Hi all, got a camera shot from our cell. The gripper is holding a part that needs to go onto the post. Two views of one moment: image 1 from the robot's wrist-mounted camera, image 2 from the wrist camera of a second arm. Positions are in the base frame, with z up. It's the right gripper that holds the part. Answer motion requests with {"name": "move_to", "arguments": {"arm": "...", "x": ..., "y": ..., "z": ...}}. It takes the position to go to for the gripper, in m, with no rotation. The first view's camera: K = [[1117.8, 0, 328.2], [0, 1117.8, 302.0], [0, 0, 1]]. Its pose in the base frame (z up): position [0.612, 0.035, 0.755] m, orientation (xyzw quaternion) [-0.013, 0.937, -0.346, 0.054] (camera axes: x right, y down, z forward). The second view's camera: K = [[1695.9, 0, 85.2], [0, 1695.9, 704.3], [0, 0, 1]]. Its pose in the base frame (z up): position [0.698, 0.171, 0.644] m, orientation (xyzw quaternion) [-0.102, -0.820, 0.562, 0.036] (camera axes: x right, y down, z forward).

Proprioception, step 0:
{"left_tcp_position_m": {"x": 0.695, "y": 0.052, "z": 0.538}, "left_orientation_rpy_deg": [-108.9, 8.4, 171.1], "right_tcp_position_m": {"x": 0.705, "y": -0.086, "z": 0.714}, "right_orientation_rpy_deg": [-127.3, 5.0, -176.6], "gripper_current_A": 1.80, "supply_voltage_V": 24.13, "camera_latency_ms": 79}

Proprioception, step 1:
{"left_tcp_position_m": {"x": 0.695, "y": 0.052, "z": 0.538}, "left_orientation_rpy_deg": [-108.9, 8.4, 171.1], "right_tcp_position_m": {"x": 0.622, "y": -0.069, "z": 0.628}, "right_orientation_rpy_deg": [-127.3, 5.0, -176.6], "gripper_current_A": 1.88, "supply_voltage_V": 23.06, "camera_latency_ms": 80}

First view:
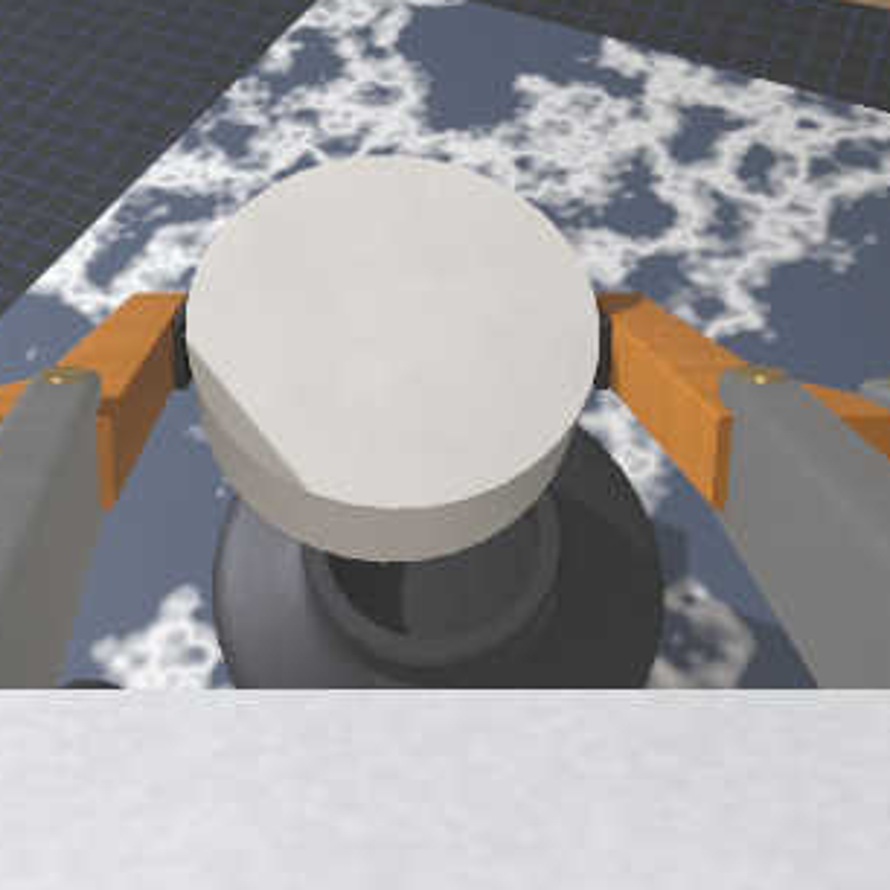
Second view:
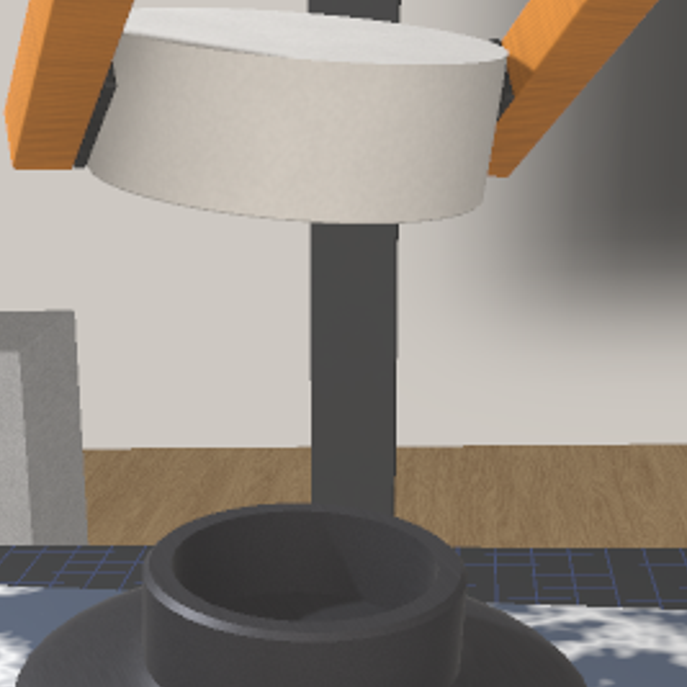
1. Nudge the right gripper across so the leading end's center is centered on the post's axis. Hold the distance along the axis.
{"name": "move_to", "arguments": {"arm": "right", "x": 0.617, "y": -0.069, "z": 0.628}}
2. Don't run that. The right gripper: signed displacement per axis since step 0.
{"x": -0.083, "y": 0.017, "z": -0.086}
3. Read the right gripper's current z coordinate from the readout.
0.628 m
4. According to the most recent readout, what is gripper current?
1.88 A
